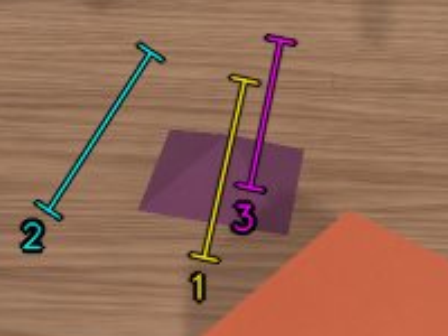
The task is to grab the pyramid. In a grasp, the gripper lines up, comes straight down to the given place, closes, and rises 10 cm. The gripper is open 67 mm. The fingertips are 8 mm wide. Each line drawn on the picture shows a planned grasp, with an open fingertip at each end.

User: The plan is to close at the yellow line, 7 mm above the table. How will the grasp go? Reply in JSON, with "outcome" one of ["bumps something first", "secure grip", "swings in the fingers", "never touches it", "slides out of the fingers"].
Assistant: {"outcome": "slides out of the fingers"}
